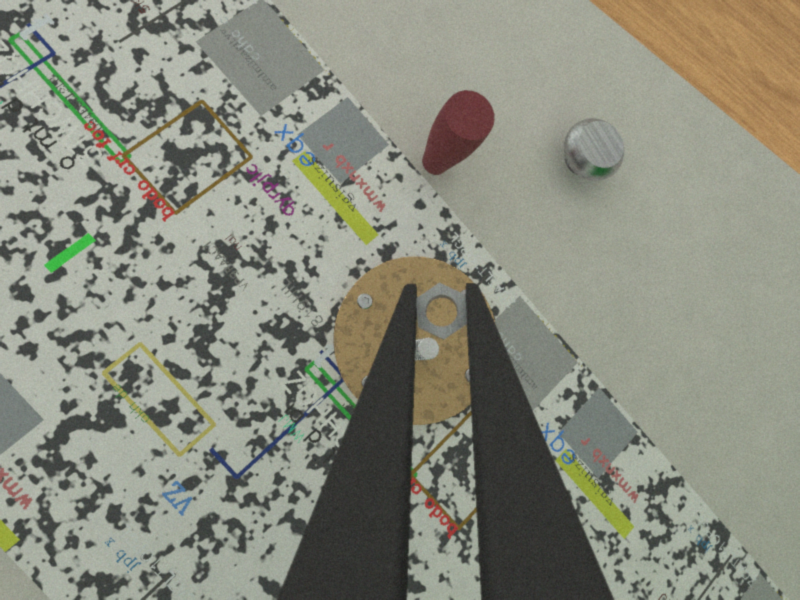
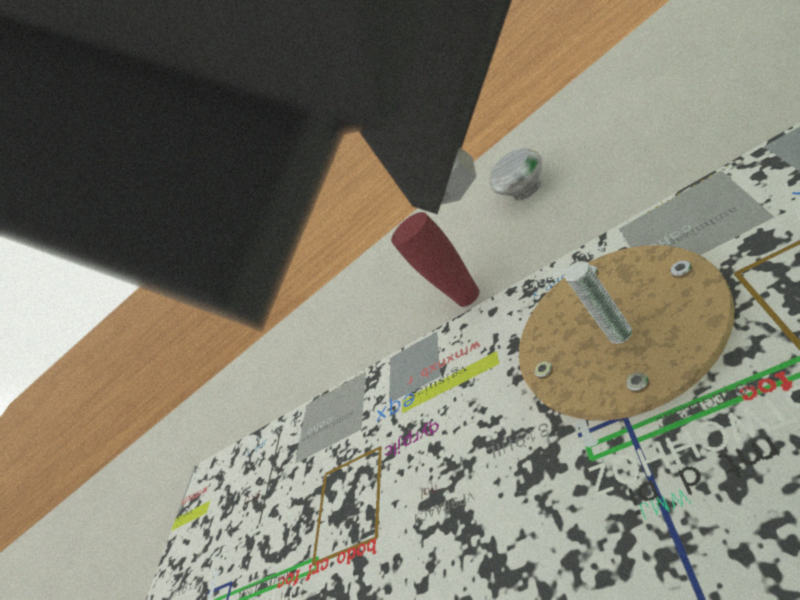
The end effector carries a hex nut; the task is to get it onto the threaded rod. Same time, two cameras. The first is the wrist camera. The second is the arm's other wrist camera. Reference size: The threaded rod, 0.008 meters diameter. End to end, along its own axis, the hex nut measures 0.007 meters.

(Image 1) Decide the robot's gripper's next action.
Swing the hex nut's rear end 17° right, pivoting on its leading end. Move the hex nut 9 mm right and 8 mm down in the image. Then slide it straight on.
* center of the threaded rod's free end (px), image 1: (428, 348)
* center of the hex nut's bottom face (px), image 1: (441, 312)
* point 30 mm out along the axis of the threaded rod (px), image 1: (455, 345)
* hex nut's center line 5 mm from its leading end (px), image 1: (441, 311)
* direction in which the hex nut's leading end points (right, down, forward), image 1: [0.07, 0.12, 0.99]
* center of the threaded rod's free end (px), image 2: (576, 270)
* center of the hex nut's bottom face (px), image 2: (456, 181)
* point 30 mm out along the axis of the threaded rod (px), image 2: (525, 197)
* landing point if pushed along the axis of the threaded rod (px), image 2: (541, 292)
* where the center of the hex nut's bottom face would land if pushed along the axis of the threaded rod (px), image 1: (404, 325)
